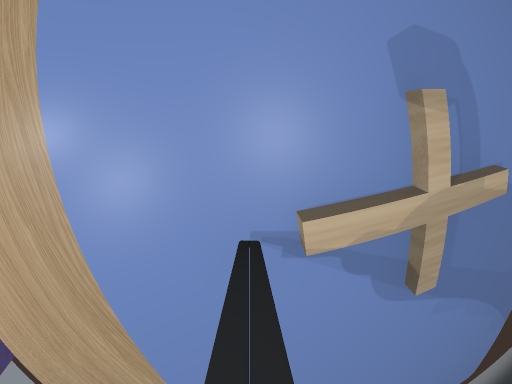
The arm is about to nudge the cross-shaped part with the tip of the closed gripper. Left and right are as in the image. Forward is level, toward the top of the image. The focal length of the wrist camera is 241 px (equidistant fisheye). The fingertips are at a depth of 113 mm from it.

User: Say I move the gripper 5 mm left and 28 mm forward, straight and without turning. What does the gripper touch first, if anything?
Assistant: Nothing

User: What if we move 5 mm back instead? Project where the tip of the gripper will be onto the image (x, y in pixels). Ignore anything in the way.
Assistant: (249, 252)
